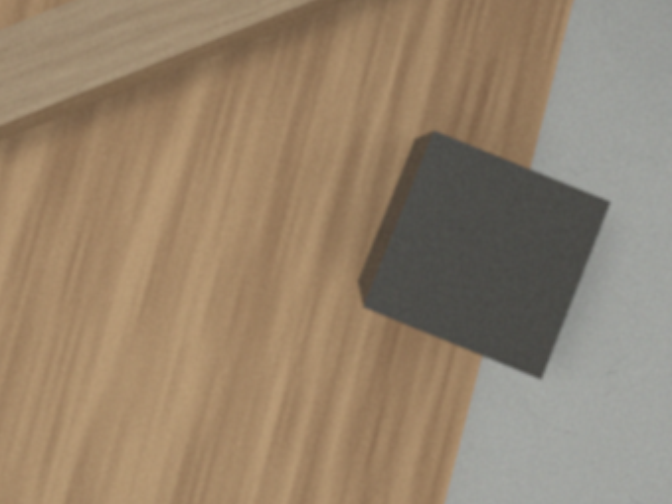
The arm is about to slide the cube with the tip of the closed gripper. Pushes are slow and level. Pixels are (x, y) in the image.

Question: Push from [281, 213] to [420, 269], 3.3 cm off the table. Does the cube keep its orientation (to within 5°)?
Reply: No
